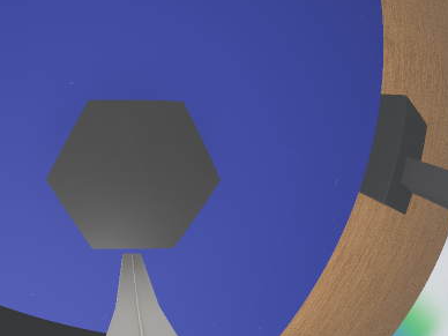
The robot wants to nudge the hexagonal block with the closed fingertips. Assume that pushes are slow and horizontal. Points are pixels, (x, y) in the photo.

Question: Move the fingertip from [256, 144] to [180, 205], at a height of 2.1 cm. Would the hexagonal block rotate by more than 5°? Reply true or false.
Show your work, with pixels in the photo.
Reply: In the photo, it goes mostly left.
The center of mass is at [133, 171].
The push's line passes below the center of mass.
Pushing left, below the center of mass, turns it clockwise.
Answer: true
